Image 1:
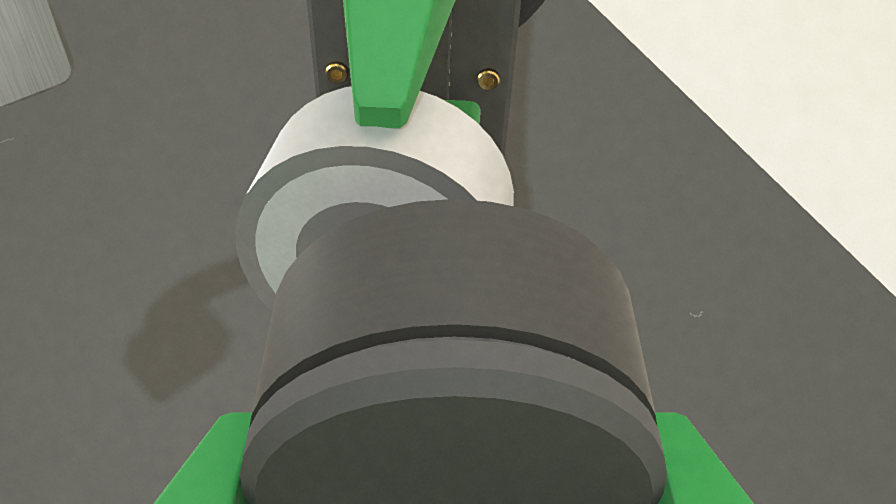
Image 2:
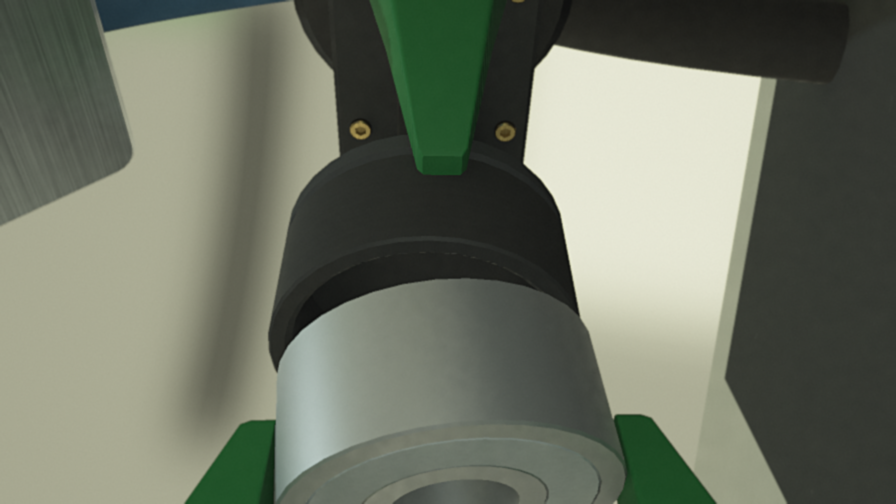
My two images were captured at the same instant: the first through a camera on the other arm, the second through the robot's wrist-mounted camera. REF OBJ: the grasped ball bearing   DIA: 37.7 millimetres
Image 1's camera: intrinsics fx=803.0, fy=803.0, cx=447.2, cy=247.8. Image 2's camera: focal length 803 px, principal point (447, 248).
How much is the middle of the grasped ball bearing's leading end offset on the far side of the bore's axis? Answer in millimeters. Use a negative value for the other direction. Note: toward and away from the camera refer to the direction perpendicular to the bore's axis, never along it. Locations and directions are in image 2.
-11.3
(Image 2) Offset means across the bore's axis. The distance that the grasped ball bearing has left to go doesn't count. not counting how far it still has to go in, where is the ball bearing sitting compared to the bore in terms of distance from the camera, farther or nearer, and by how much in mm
nearer, 11.3 mm
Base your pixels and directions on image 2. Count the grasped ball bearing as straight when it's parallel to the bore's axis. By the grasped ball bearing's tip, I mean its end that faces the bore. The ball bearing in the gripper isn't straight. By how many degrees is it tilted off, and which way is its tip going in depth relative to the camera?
7°, tip toward the camera
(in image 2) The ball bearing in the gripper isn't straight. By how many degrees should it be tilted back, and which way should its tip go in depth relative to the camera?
7°, tip away from the camera
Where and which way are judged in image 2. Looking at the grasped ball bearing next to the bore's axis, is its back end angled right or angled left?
right
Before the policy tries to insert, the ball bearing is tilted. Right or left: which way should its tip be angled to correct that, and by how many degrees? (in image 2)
Right, 6 degrees
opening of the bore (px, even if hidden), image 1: (452, 330)
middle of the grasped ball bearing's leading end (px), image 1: (369, 263)
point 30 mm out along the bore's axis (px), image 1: (451, 176)
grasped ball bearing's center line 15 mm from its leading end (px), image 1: (389, 200)
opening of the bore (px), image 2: (426, 354)
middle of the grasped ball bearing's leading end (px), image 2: (437, 375)
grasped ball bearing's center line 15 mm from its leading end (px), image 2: (452, 495)
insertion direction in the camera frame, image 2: [-0.02, -0.68, 0.73]
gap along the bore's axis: 12.6 mm
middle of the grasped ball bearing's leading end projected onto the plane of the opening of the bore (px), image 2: (436, 299)
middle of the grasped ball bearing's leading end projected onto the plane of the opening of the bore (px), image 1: (362, 335)
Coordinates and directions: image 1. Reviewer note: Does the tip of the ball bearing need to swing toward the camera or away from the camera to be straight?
The tip needs to swing 5° away from the camera.
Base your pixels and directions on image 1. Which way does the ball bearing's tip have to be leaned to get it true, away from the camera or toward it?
Away
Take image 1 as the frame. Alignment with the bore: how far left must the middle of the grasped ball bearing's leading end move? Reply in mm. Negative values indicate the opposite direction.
-11.2
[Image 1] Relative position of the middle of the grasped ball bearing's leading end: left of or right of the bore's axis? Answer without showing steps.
left
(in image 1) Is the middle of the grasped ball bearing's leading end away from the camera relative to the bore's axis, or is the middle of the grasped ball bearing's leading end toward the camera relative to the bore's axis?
away
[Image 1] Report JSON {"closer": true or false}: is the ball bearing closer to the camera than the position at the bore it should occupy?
{"closer": false}
